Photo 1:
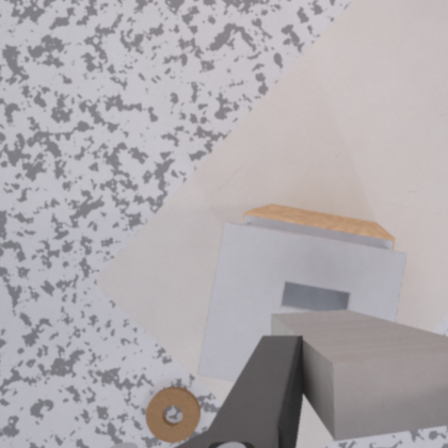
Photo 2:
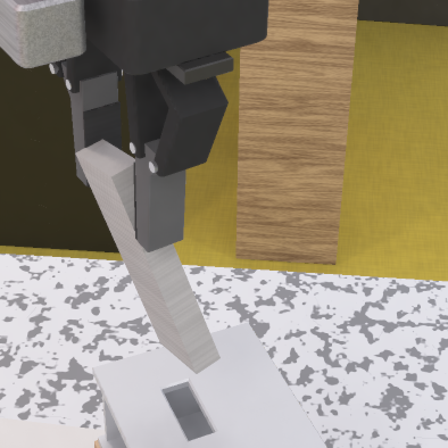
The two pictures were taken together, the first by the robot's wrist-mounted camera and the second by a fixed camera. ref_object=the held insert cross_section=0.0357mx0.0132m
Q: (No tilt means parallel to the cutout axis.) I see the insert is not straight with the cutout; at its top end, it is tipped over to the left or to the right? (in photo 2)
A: It is tipped to the left.
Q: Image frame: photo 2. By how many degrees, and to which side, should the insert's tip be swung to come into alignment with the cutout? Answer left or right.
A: 18 degrees, left
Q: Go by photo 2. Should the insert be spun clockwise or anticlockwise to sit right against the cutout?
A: clockwise
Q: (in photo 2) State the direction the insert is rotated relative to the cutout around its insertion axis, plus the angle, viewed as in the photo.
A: counterclockwise, 10°
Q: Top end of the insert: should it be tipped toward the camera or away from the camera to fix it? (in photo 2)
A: toward
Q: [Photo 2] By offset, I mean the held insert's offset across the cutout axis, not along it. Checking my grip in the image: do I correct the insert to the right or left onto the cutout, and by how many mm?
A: Left, 1.0 mm
